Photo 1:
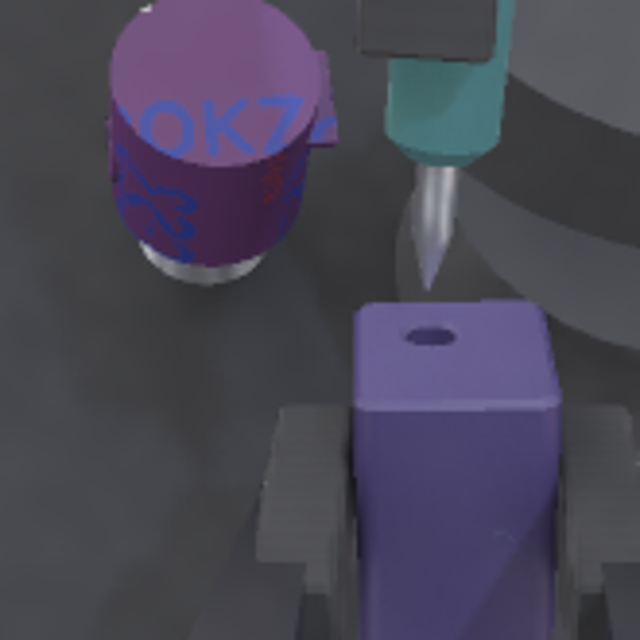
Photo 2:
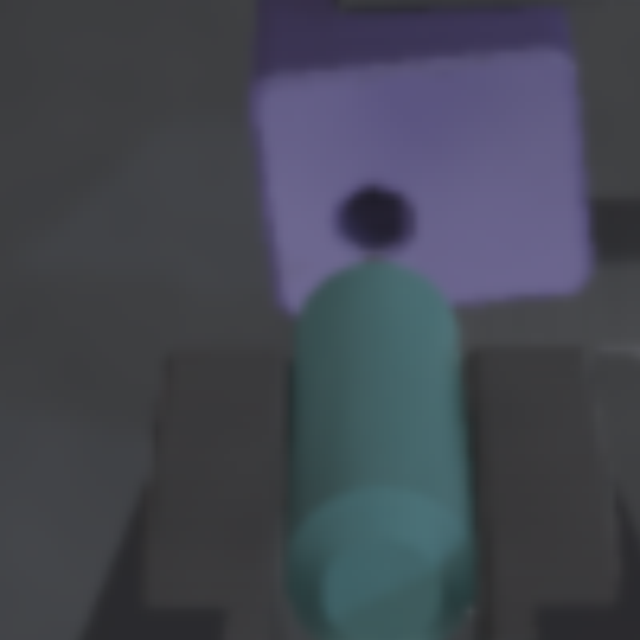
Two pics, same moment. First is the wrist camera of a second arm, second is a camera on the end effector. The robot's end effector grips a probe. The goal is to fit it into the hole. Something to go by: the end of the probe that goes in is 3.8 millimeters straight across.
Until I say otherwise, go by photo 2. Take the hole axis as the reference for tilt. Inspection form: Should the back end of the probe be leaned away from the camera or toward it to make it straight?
The back end should be leaned 5° away from the camera.

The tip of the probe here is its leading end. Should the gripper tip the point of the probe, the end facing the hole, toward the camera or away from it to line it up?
Toward the camera

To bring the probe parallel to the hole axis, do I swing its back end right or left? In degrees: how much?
0 degrees
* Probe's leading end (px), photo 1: [427, 287]
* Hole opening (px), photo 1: [430, 332]
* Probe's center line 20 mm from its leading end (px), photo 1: [447, 82]
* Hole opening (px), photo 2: [374, 222]
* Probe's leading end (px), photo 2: [374, 255]
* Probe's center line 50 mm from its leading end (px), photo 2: [381, 581]
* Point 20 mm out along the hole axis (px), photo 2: [375, 355]
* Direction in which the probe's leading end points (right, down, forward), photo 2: [-0.01, -0.36, 0.93]
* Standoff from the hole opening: 5 mm
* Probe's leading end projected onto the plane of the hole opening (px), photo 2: [373, 227]
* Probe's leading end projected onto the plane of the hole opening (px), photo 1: [427, 332]

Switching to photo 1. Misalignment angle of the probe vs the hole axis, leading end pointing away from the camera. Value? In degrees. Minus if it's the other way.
1
